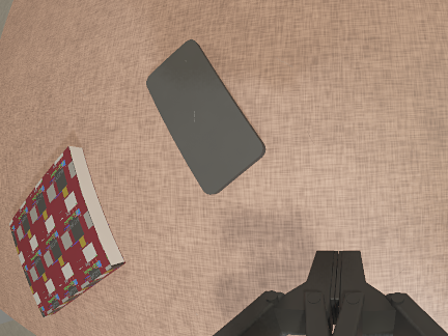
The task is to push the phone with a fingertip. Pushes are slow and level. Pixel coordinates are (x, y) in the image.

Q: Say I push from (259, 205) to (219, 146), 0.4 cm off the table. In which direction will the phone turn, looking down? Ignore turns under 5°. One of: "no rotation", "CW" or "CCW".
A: no rotation
